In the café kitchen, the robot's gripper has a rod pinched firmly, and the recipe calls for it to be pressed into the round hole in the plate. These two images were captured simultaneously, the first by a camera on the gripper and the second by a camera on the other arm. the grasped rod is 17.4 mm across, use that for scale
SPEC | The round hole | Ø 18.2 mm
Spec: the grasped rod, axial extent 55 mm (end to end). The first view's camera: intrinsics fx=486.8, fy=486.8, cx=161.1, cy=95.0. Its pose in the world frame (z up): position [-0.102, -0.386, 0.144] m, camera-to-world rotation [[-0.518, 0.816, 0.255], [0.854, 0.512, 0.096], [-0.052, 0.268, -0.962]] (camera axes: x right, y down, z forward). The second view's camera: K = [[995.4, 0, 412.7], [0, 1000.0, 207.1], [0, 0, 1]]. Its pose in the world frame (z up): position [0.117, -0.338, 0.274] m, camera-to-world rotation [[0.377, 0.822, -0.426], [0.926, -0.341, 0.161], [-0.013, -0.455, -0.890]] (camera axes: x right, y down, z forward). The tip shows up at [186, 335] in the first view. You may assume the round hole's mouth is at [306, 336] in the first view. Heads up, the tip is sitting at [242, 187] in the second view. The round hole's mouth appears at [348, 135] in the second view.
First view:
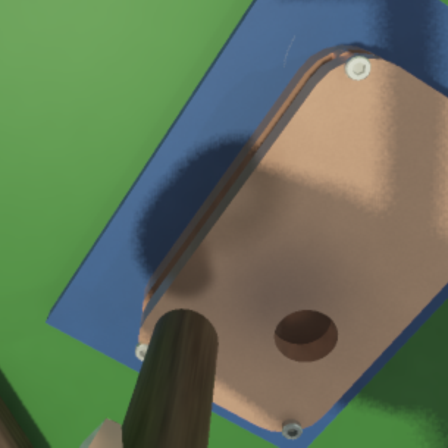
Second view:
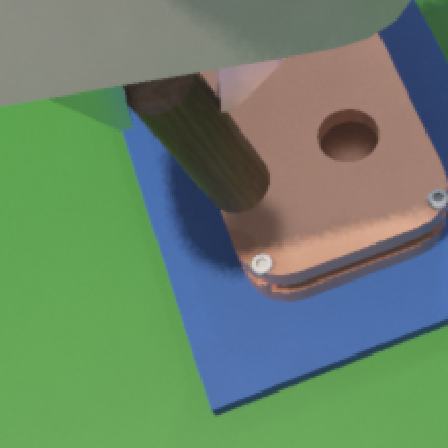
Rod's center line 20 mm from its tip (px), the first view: [174, 388]
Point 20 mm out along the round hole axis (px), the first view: [324, 396]
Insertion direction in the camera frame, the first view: [0.05, -0.27, 0.96]
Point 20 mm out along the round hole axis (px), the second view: [343, 97]
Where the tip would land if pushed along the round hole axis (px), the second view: [248, 205]
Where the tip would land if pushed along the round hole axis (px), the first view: [186, 307]

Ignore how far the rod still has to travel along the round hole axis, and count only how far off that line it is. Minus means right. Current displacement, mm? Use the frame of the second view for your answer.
32 mm

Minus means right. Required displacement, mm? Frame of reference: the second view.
-32 mm

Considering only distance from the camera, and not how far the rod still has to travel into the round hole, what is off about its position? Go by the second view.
It is too close to the camera

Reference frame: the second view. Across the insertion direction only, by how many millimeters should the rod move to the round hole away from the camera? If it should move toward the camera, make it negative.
+15 mm

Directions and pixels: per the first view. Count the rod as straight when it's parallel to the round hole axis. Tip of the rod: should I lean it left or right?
Left.

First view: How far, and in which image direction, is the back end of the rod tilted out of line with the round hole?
6° to the left

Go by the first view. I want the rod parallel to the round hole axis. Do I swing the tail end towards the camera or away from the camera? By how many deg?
10° away

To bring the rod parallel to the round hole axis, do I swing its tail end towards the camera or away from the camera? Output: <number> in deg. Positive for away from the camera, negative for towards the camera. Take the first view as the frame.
+10
